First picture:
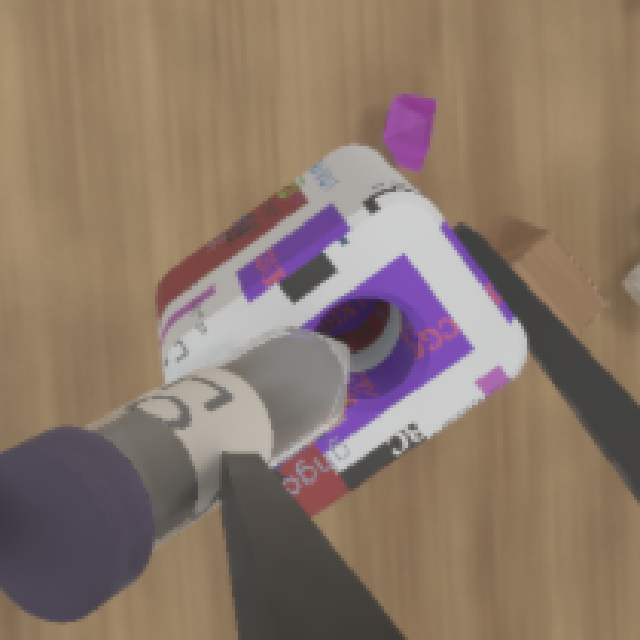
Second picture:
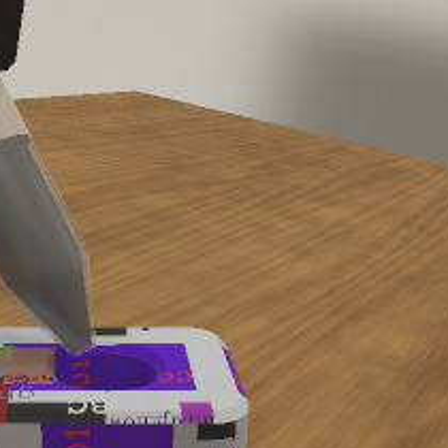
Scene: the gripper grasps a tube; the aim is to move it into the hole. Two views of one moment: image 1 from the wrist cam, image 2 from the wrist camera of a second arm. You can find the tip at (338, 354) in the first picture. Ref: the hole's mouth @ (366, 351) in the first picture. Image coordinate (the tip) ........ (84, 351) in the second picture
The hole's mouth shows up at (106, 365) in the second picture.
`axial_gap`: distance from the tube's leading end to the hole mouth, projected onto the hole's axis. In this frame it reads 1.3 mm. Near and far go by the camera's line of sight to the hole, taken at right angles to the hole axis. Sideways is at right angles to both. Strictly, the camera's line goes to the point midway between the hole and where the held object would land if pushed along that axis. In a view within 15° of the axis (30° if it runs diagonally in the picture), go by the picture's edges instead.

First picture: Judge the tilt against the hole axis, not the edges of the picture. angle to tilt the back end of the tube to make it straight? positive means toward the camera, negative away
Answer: -19°
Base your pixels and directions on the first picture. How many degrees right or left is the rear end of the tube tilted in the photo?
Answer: 30° left.
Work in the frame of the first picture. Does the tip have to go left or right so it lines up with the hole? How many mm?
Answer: Right, 4.0 mm
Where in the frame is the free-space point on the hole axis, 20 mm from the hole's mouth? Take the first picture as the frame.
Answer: (392, 397)
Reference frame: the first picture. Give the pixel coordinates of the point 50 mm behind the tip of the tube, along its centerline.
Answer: (169, 457)
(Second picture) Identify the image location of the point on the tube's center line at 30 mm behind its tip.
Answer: (8, 197)
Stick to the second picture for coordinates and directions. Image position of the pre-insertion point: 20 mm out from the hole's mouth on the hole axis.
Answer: (106, 251)
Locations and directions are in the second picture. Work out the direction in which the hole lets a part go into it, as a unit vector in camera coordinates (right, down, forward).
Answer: [0.00, 0.96, 0.29]
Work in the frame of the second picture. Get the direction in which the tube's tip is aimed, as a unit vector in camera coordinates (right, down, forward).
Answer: [0.45, 0.89, -0.10]
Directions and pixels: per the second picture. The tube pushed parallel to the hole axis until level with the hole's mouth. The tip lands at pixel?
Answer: (84, 358)
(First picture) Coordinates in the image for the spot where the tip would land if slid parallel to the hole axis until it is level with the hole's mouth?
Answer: (337, 351)
